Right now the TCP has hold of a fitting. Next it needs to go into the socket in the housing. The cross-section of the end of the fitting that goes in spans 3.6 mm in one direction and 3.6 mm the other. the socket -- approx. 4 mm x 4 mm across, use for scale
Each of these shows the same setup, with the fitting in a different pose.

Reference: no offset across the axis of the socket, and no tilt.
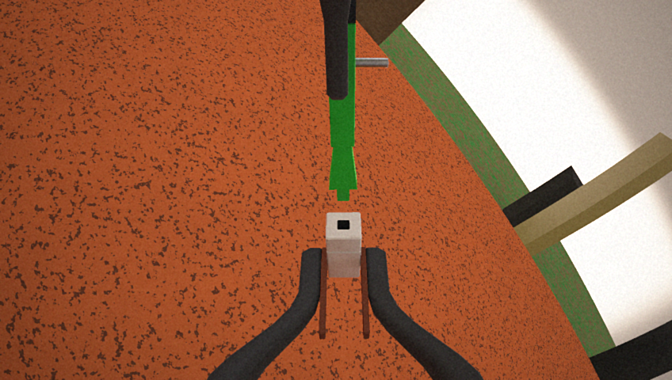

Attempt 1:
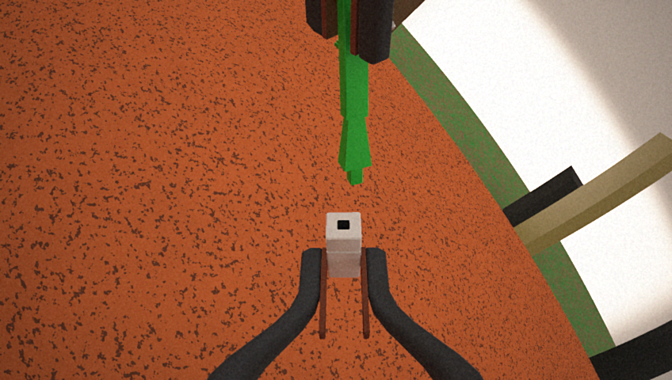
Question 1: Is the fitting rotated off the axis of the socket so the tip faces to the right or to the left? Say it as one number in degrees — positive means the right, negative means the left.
1

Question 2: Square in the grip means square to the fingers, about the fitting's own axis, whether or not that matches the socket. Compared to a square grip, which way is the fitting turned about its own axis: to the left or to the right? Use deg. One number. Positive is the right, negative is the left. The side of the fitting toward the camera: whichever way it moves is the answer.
-22

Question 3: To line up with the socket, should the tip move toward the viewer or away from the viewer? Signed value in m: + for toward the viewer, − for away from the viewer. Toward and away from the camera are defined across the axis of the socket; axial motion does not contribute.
0.0002

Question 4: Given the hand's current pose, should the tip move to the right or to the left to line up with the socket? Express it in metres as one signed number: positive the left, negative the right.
0.0033

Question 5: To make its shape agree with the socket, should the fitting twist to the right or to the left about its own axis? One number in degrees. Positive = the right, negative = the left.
-21

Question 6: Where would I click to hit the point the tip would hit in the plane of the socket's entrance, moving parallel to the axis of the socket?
[353, 224]

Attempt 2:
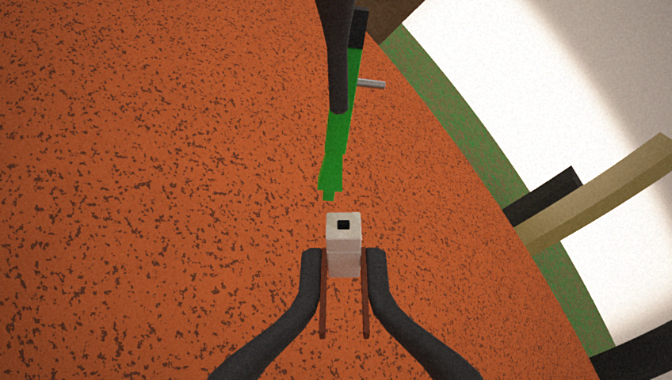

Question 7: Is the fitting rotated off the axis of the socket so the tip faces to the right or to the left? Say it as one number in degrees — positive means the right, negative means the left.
-8

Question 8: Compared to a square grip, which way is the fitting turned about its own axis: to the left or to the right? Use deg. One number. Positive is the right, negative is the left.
0

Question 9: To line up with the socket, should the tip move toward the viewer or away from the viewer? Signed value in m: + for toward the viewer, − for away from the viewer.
0.0086

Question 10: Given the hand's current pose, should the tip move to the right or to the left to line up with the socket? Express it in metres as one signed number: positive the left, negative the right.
-0.0047

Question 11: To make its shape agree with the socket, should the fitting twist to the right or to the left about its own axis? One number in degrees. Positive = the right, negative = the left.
0

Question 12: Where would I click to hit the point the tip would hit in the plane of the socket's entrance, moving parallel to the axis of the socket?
[328, 205]

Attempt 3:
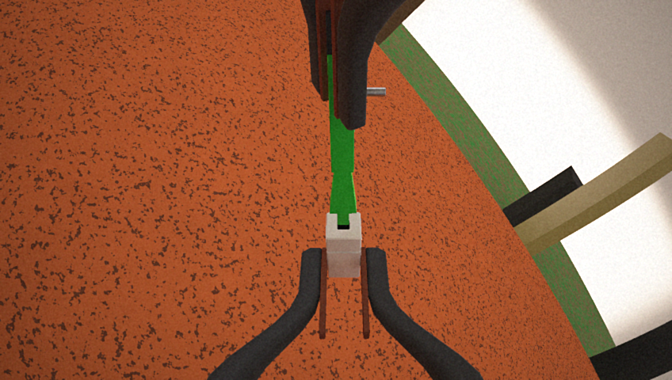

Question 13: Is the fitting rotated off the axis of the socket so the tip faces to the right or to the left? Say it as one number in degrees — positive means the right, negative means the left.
0

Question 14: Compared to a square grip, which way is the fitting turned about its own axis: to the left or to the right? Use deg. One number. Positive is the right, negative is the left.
-25

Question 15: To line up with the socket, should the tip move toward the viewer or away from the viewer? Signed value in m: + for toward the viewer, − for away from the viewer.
-0.0024

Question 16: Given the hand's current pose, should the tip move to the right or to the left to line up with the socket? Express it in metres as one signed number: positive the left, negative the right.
-0.0001

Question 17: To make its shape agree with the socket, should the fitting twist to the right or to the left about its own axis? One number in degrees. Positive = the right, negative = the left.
0

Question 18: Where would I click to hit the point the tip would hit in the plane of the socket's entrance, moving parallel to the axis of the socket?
[343, 230]

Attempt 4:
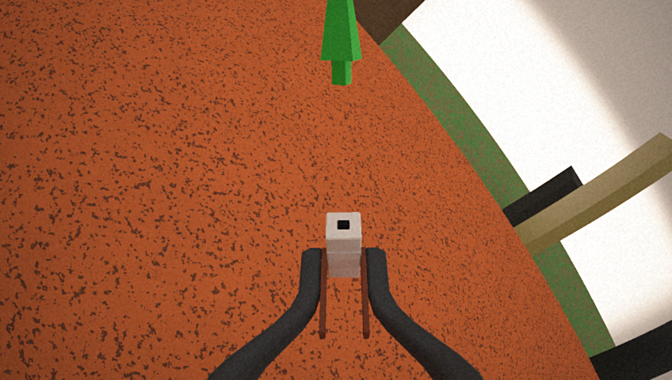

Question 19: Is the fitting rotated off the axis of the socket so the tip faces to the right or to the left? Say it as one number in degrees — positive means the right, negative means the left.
0

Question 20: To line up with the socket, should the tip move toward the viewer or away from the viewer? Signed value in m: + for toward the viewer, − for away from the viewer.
-0.0002

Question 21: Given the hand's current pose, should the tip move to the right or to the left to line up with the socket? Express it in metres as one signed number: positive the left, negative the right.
0.0000

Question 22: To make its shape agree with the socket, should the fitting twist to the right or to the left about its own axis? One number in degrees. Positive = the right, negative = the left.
23

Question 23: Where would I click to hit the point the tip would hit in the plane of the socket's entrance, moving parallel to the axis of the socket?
[343, 225]

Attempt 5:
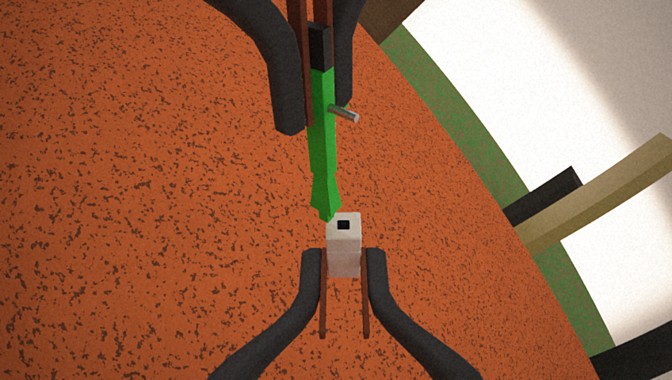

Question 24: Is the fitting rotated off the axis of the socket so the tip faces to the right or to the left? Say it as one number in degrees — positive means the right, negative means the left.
0

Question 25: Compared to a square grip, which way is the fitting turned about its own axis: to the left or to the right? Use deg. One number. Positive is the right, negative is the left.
9

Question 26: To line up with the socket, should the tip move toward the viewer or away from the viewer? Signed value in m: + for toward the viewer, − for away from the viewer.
0.0005

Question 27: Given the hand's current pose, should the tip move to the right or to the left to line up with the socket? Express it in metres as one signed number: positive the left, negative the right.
-0.0052

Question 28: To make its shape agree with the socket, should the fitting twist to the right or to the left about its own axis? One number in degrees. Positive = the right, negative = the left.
35

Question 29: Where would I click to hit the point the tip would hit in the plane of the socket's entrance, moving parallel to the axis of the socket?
[327, 224]
